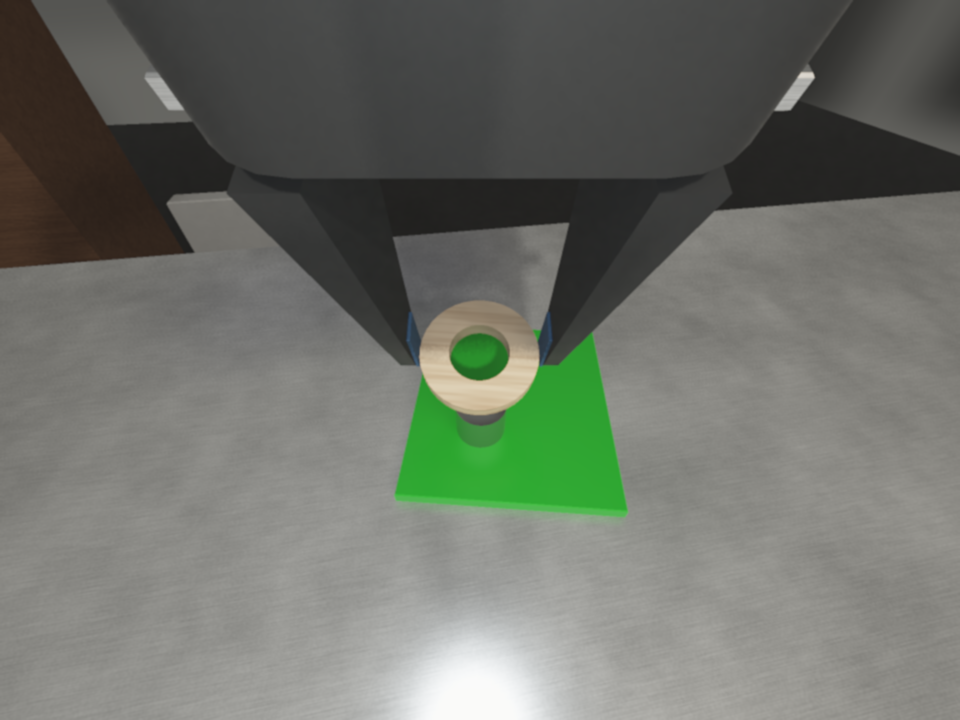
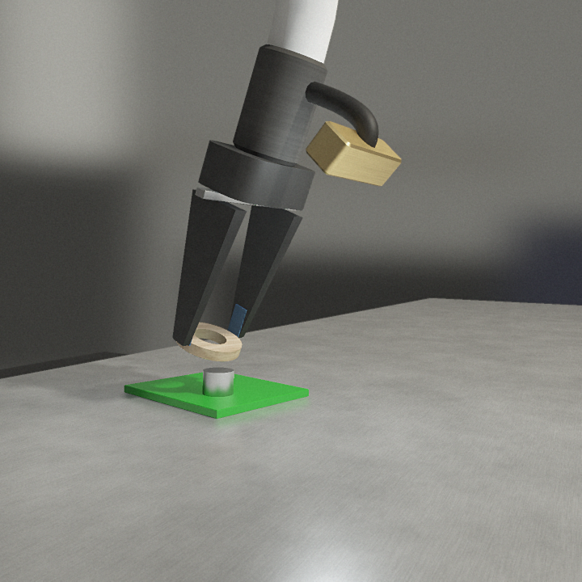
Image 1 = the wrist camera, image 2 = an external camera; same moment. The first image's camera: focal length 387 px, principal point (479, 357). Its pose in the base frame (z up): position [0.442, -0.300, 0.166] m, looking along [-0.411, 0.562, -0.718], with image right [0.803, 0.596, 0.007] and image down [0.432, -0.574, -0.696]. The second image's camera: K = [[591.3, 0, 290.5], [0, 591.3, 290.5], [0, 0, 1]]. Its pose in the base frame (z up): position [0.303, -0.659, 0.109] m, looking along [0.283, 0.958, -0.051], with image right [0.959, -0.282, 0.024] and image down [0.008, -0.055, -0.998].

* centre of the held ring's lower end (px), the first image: (479, 359)
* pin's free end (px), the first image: (481, 404)
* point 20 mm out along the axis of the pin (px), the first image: (481, 375)
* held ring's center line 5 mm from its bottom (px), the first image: (479, 354)
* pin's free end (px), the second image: (218, 370)
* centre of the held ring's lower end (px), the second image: (207, 345)
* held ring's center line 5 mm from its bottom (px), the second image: (209, 340)
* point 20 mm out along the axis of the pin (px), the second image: (218, 344)
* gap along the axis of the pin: 17.7 mm
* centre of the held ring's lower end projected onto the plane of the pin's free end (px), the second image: (207, 368)
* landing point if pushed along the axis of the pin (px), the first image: (479, 385)
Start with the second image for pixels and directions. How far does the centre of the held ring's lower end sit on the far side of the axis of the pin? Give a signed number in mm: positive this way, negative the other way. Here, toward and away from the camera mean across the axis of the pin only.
+7.3
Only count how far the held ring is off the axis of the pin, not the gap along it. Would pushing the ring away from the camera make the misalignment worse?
Yes
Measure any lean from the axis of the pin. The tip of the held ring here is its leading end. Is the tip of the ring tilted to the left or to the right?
The tip is tilted to the left.
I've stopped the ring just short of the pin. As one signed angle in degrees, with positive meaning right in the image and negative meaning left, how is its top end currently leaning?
15°
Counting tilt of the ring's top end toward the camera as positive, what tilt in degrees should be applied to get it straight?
-15°
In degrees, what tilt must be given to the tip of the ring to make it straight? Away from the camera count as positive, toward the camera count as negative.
-15°
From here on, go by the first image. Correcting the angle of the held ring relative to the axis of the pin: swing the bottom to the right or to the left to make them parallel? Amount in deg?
0 degrees
